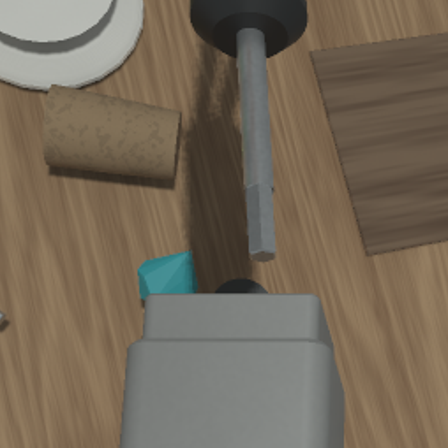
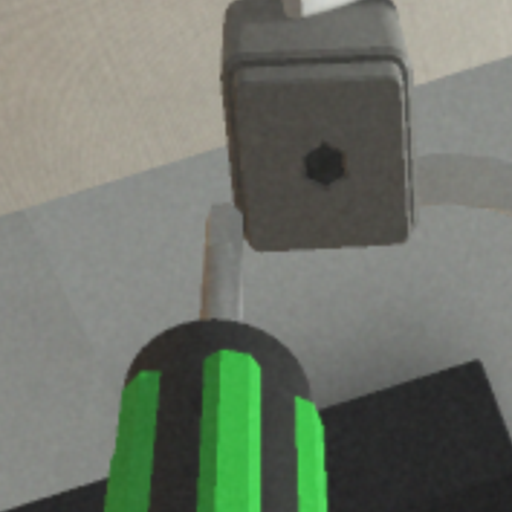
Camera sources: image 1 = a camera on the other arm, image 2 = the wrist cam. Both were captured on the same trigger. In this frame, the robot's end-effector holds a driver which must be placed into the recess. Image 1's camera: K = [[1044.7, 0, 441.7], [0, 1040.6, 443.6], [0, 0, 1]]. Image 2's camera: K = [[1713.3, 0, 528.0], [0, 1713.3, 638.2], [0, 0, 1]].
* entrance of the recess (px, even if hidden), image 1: [246, 322]
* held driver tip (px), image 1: [262, 256]
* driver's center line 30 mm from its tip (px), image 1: [252, 67]
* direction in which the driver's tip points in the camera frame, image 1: [0.10, 0.96, -0.26]
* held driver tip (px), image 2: [224, 217]
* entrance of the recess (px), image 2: [324, 166]
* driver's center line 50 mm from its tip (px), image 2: [215, 474]
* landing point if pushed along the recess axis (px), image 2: [226, 175]
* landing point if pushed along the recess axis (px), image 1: [258, 353]

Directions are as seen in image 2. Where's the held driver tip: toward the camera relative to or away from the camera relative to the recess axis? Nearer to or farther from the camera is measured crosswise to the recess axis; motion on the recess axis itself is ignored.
away

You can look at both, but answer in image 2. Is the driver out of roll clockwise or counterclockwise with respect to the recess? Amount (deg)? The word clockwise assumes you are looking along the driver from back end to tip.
clockwise, 24°

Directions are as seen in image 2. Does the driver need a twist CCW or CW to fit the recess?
It needs a 24° twist CCW.

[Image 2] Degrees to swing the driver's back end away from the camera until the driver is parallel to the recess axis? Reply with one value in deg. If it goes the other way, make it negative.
-6

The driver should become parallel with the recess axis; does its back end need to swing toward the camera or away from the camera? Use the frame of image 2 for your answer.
toward

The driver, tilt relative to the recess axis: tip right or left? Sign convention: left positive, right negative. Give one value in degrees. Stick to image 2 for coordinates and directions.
0

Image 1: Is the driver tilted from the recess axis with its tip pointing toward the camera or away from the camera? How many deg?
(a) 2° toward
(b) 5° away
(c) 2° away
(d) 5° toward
a

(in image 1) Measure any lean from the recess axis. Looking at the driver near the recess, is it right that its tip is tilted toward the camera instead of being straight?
Yes
